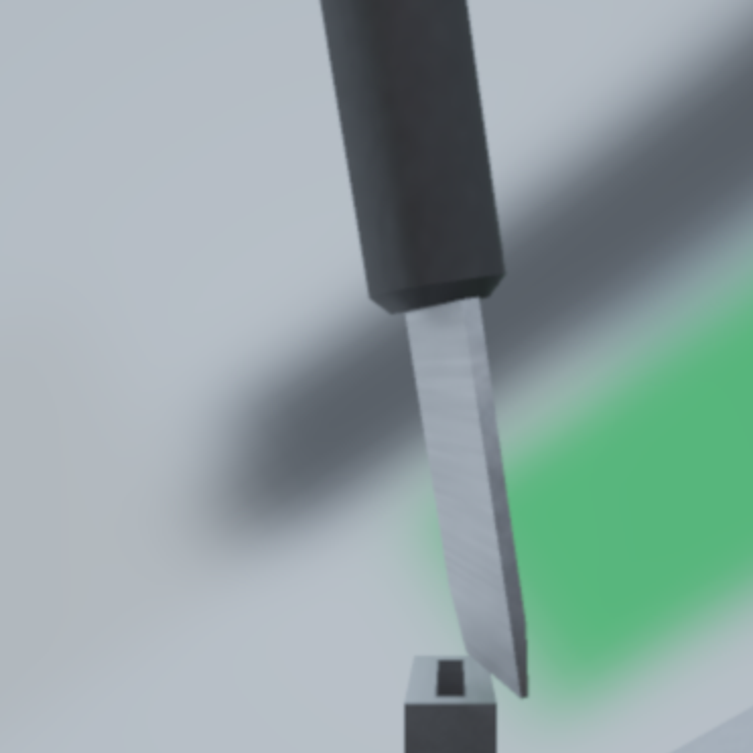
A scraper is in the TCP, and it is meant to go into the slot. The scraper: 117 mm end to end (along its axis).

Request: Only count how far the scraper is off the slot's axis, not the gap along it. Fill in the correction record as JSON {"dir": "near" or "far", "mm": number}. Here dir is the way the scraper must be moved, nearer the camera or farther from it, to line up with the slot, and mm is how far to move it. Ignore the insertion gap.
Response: {"dir": "far", "mm": 6.0}
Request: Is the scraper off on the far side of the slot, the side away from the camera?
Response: No
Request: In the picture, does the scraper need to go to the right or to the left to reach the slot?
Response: It needs to go to the left.
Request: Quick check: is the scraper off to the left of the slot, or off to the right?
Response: It's off to the right.
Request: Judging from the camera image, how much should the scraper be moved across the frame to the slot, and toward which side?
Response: 5.1 mm toward the left
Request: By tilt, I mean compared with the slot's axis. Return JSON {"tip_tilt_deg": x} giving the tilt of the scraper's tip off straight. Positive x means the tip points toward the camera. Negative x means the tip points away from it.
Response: {"tip_tilt_deg": -8}
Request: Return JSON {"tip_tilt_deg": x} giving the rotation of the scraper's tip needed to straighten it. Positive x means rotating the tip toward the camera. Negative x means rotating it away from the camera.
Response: {"tip_tilt_deg": 8}
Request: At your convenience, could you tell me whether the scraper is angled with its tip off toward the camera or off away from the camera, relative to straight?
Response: Away
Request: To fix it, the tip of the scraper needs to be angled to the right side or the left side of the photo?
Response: It needs to be angled to the left side.
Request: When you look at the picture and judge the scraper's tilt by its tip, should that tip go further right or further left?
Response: The tip should go further left.
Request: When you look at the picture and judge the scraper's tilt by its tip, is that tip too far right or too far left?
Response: The tip is too far right.
